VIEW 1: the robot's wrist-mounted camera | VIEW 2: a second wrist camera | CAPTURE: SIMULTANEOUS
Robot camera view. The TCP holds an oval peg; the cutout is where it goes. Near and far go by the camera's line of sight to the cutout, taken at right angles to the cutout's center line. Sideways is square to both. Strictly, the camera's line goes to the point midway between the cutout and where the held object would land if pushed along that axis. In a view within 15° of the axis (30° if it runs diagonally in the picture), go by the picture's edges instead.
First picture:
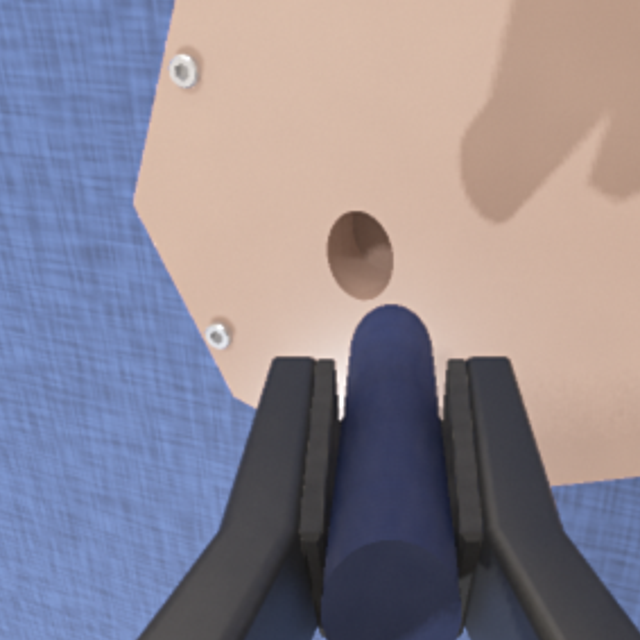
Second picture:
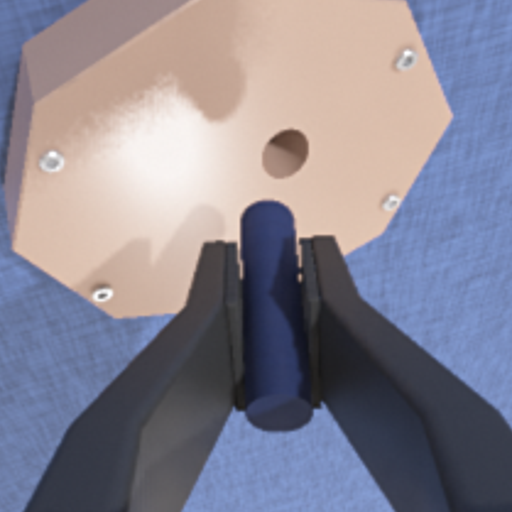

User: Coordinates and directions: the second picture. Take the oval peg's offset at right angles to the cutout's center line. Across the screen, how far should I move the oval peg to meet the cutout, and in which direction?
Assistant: 9.1 mm to the right
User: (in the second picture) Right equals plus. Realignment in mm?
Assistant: 9.1 mm
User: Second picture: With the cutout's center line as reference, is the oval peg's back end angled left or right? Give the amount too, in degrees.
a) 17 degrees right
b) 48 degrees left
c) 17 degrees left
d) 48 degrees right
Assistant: c
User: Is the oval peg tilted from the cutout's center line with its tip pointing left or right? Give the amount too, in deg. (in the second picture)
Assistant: Right, 17 degrees
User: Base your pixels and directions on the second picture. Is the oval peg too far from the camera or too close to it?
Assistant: Too close to the camera, by 6.4 mm.
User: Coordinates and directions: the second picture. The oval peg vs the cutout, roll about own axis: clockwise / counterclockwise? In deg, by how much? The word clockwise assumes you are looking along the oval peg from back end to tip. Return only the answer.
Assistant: 0 degrees
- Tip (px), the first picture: (391, 356)
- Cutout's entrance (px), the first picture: (359, 256)
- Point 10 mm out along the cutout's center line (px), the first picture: (334, 286)
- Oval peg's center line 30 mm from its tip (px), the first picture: (391, 557)
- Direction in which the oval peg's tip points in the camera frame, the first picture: [0.00, -0.36, 0.93]
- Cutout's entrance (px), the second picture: (285, 154)
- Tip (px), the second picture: (267, 223)
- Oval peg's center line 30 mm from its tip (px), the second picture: (277, 381)
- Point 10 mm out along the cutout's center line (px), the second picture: (303, 188)
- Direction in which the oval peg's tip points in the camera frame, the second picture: [0.00, -0.72, 0.69]
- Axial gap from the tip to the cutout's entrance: 18.3 mm
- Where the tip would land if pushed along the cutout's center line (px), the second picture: (235, 155)
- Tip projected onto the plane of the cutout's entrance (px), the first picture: (428, 289)
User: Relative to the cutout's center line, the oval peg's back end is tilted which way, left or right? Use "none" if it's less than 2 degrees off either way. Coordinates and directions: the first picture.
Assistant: Right
